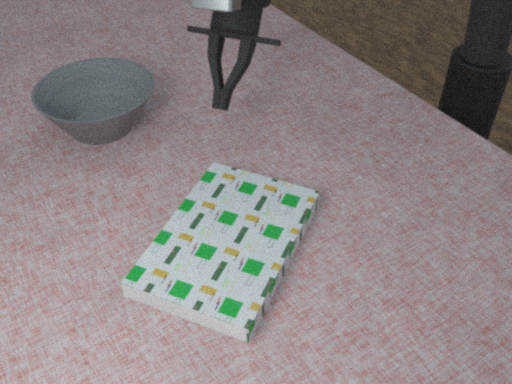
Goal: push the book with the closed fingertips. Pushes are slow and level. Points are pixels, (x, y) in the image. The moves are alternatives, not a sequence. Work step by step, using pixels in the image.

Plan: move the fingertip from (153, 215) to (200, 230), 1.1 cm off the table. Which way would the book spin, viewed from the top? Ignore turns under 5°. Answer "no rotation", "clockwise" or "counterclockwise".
Center of mass: (228, 240)
Looking along the push, its line passes 0.1 cm left of the center of mass.
That leaves almost no lever to turn it.
Answer: no rotation

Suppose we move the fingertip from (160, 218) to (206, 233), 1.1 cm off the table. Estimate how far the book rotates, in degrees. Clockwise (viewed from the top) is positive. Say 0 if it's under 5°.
Center of mass: (228, 240)
The line of the push goes through the center of mass.
That leaves almost no lever to turn it.
Answer: 0

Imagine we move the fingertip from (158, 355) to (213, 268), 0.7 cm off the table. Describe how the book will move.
Center of mass: (228, 240)
The line of the push goes through the center of mass.
That leaves almost no lever to turn it.
Answer: It slides along with almost no turn.

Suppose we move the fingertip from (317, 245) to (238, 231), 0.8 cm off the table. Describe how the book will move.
Center of mass: (228, 240)
Looking along the push, its line passes 1.7 cm right of the center of mass.
Pushing on the right turns it counterclockwise.
Answer: It slides, and turns counterclockwise by about 20° (seen from above).

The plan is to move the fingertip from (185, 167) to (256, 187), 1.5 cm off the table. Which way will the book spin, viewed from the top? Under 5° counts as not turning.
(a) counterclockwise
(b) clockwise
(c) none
Center of mass: (228, 240)
Looking along the push, its line passes 8.2 cm left of the center of mass.
Pushing on the left turns it clockwise.
Answer: b
